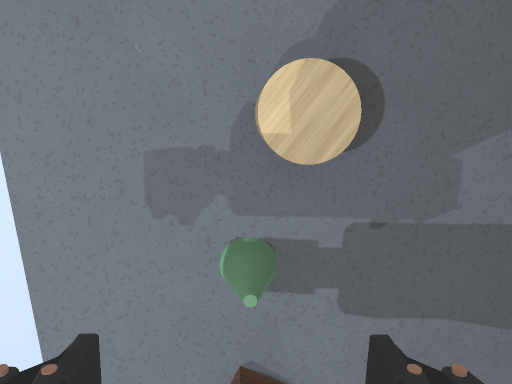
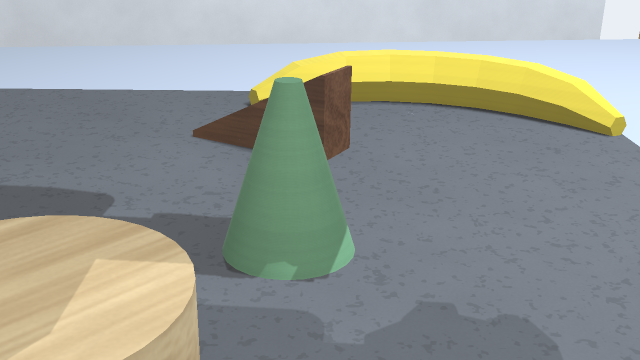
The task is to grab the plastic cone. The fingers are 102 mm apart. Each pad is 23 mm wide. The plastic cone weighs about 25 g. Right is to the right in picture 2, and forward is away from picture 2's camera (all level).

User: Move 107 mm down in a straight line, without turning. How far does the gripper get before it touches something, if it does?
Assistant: All the way
